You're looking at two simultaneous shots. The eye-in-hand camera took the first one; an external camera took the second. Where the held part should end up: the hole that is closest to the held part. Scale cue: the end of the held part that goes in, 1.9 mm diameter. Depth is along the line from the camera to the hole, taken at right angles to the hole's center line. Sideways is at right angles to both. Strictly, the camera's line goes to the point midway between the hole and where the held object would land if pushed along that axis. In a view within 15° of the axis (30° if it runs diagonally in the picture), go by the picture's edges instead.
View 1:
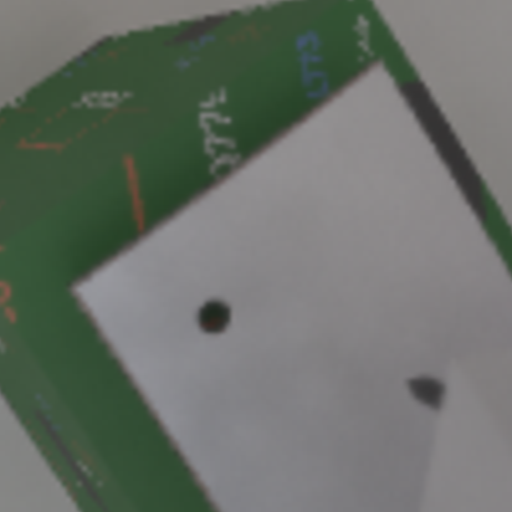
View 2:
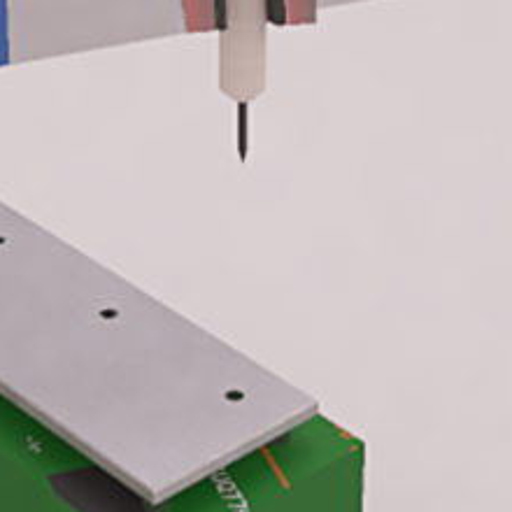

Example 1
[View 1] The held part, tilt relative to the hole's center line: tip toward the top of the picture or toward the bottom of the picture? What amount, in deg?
Hard to tell from this view: somewhere between 27.0° up and 2.0° down. I'd look again from closer, or from another side.

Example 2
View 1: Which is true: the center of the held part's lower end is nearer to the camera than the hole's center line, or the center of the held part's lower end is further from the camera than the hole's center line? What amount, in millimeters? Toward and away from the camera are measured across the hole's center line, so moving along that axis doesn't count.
Nearer, 1 mm

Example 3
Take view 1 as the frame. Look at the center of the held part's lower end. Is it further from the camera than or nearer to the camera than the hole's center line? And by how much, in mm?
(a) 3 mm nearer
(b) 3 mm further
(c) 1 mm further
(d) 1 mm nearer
d
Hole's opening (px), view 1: (214,316)
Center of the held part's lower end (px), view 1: (407,381)
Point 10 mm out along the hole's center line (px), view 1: (245,329)
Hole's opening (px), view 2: (234,395)
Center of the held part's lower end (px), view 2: (242,163)
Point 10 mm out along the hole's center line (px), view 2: (234,349)
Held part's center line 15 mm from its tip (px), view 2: (242,85)
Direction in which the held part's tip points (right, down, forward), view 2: [0.03, 0.92, 0.39]
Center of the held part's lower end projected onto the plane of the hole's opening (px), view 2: (239,398)
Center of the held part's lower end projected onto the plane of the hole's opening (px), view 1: (208,304)

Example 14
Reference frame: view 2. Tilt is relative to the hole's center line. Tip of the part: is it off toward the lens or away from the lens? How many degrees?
Toward the lens, 1.6°

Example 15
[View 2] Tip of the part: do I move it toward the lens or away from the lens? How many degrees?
Away from the lens, 1.6°
